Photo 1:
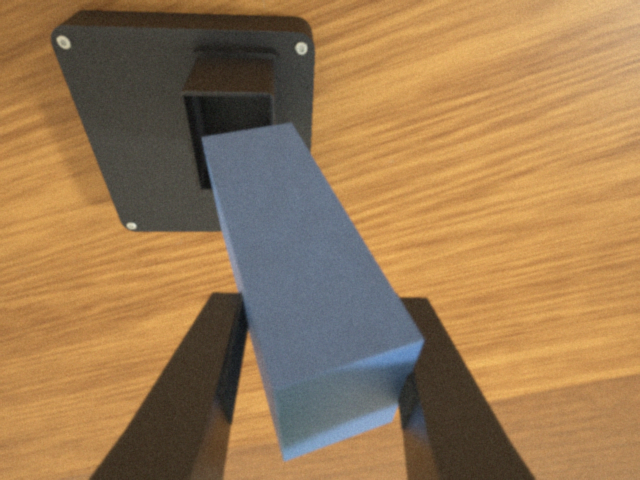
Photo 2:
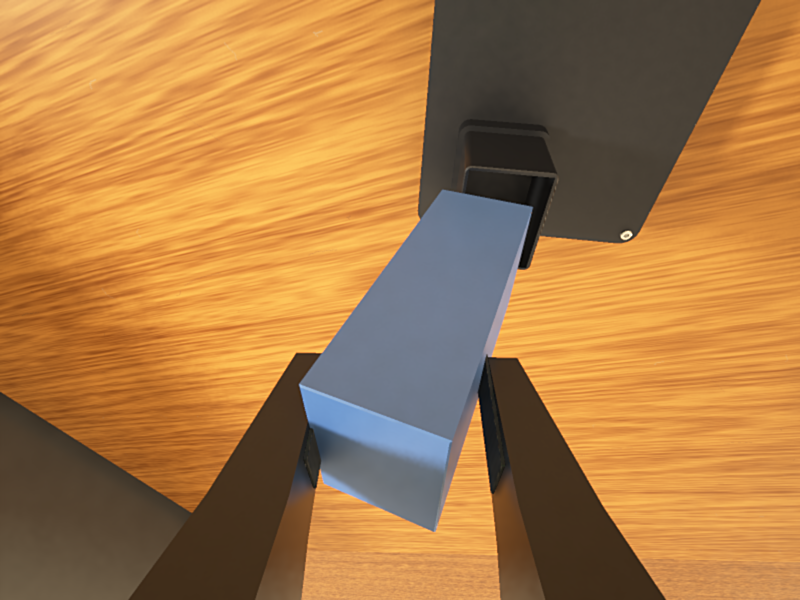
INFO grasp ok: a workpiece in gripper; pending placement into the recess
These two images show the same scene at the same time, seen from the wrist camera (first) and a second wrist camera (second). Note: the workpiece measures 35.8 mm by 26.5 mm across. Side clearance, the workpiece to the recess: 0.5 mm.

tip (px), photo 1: (253, 179)
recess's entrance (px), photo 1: (232, 147)
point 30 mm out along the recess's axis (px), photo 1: (222, 199)
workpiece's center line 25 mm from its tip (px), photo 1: (274, 230)
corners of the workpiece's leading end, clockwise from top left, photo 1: (201, 136), (291, 122), (294, 212), (221, 228)
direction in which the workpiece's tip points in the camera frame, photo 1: [-0.33, -0.67, 0.66]
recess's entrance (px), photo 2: (499, 223)
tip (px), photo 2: (477, 249)
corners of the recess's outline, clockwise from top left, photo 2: (469, 170), (555, 177), (526, 268), (453, 261)
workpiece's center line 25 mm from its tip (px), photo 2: (455, 296)
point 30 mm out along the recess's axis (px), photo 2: (506, 277)
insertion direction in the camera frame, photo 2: [0.11, -0.68, 0.73]
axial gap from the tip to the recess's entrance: 18.2 mm
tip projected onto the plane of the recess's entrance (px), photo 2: (476, 218)
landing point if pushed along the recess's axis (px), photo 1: (256, 149)

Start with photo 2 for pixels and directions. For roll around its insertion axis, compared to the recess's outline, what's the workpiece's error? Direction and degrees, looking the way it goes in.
Counterclockwise 2°

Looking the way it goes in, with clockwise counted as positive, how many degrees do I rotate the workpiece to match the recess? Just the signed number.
+2

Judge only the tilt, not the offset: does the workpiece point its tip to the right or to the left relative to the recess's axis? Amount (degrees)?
15° right

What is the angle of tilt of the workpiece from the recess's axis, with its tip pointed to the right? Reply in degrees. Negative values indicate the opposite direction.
15

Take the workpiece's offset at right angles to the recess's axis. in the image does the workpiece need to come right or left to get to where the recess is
right

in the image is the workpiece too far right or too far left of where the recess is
too far left

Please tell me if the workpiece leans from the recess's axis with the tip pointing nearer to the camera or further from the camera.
further

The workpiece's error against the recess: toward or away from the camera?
Toward

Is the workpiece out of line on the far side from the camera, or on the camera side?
On the camera side, 3.0 mm.
